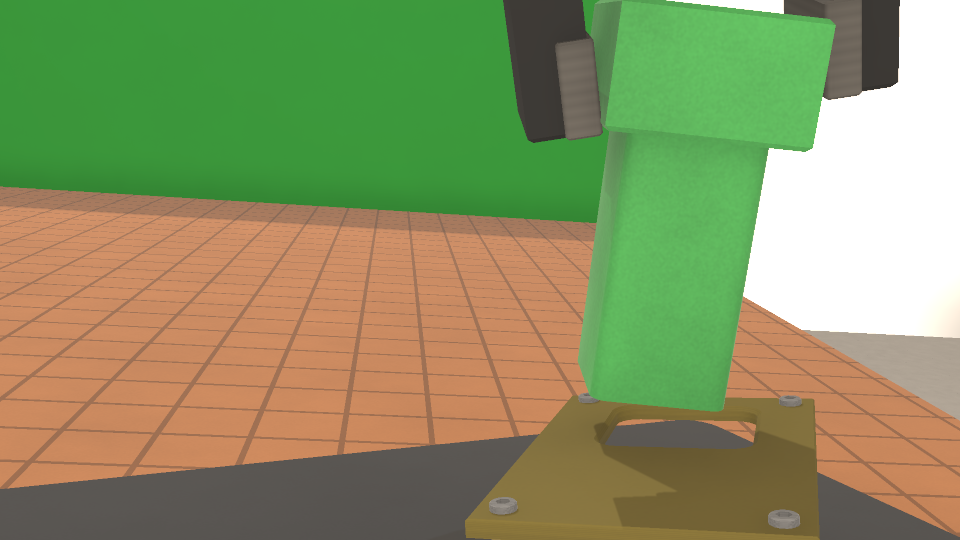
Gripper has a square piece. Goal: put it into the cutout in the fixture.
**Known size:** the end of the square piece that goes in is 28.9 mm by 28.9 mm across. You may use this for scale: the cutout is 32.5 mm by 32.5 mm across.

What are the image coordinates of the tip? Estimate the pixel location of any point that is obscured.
(647, 383)
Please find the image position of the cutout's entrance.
(680, 424)
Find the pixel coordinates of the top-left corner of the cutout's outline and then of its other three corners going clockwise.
(620, 405), (758, 407), (751, 448), (594, 443)
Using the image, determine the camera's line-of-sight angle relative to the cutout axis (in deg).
74
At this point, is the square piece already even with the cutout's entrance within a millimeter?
No
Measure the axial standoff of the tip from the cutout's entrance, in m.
0.0098
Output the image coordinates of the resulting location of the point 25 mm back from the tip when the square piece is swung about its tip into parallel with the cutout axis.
(642, 272)
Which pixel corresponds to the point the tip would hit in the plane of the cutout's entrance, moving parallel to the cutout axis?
(648, 425)
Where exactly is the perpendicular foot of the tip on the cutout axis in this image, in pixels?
(678, 381)
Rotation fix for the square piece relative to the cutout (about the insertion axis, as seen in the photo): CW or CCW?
CW
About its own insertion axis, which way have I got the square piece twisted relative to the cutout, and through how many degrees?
Counterclockwise, through 19 degrees.
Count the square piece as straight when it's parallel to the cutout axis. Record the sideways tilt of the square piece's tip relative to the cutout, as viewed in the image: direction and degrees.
Left, 11°
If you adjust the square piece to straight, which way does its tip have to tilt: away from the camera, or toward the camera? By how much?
Toward the camera, 5 degrees
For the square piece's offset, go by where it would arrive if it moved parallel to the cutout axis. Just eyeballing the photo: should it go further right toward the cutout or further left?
It should go further right.
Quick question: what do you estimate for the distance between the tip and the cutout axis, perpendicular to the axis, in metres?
0.0069
